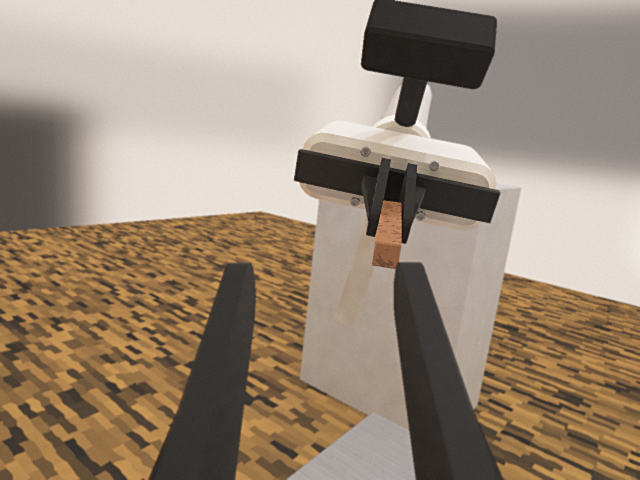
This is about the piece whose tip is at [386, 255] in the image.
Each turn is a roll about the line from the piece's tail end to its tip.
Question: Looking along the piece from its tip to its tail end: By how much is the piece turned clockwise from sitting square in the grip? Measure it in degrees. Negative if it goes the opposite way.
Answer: -5
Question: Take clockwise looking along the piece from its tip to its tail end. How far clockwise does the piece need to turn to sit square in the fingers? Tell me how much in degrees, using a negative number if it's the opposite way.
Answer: 5
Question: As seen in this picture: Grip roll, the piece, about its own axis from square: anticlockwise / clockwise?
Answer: anticlockwise
